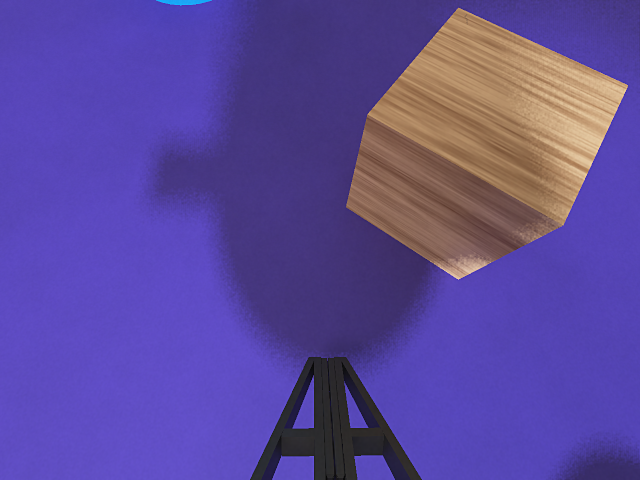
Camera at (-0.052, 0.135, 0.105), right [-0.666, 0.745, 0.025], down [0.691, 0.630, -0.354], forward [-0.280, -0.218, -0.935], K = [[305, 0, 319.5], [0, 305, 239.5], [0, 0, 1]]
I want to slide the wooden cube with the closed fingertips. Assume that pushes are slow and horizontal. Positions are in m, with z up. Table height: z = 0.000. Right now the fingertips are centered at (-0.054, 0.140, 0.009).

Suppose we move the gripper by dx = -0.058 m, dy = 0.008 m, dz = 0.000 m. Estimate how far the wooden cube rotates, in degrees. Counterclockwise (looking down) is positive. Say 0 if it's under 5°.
15
